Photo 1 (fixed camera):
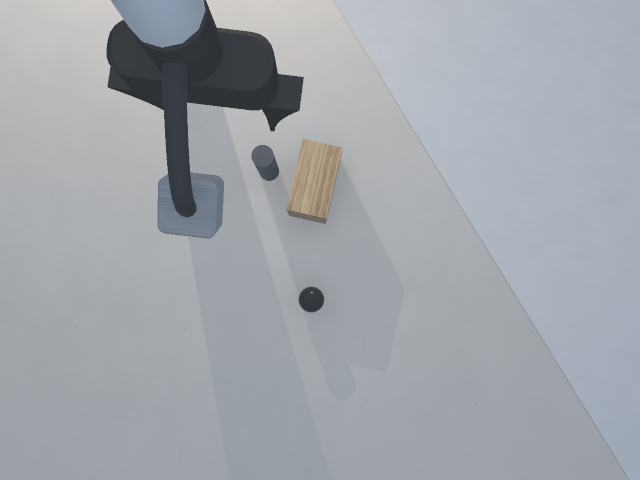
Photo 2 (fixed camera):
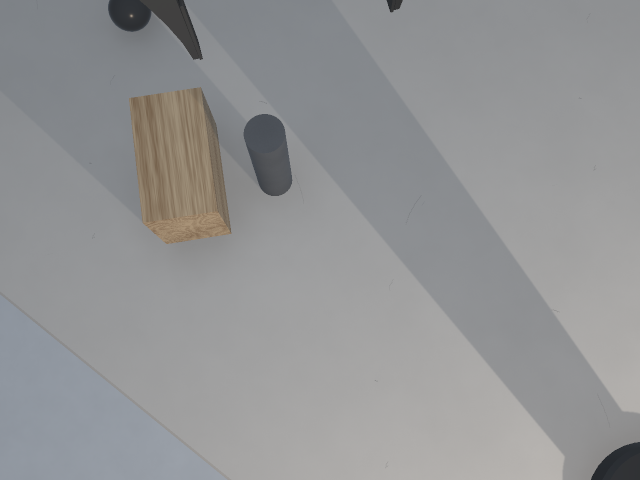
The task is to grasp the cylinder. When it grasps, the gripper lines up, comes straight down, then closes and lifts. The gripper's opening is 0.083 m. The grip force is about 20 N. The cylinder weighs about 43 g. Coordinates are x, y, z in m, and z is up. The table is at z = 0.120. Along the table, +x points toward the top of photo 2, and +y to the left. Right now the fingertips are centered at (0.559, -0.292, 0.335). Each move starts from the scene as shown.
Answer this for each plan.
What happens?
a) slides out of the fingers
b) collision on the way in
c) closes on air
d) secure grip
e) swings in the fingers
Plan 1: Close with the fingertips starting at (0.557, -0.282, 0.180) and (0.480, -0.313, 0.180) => b
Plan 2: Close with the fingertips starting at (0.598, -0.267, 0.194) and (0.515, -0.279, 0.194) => d
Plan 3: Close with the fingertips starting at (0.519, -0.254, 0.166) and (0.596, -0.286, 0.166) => d
